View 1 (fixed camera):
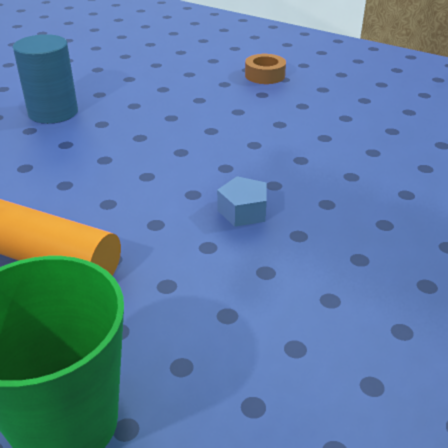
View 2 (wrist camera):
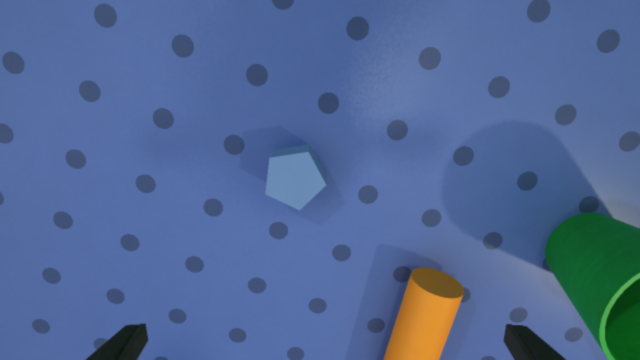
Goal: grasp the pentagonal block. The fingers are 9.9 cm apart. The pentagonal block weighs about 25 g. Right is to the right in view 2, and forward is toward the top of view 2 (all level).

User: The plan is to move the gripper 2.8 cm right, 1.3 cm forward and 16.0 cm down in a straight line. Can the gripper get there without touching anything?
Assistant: Yes
